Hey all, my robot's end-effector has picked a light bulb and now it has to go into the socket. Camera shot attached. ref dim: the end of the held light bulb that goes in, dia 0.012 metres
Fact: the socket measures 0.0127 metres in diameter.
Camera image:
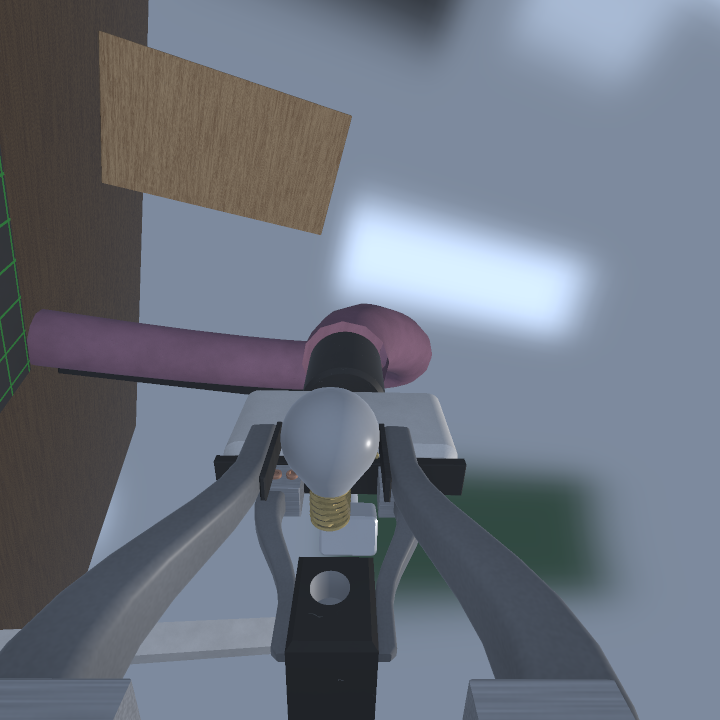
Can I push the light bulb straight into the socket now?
Yes. It's lined up and straight, so guide it straight in.
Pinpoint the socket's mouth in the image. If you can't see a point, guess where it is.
[330, 587]
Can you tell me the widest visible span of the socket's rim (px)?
40 px
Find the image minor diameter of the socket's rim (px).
34 px
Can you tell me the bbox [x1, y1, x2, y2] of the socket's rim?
[309, 570, 349, 604]
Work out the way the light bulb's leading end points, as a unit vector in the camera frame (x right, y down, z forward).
[-0.03, 0.93, 0.36]
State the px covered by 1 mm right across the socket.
3.2
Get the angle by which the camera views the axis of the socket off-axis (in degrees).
41.3°
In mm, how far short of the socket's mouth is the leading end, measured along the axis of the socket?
27.1 mm
